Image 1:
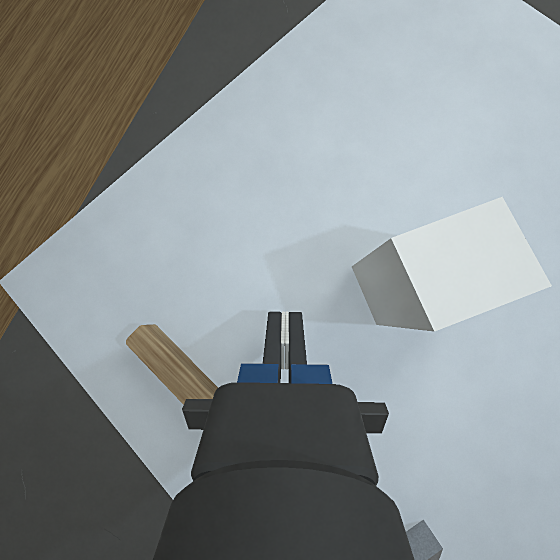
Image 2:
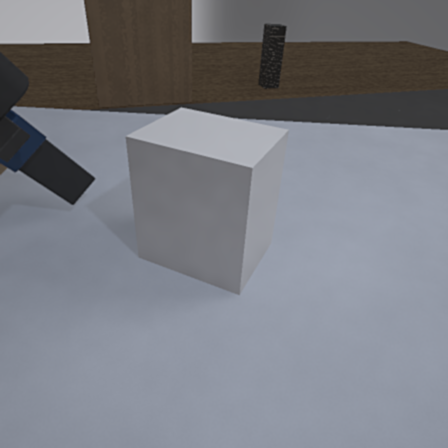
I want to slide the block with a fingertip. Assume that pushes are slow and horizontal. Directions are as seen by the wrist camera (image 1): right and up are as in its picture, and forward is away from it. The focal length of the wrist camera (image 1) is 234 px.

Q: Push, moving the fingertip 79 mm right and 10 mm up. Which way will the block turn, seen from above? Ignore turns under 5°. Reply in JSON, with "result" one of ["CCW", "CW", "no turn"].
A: {"result": "CCW"}
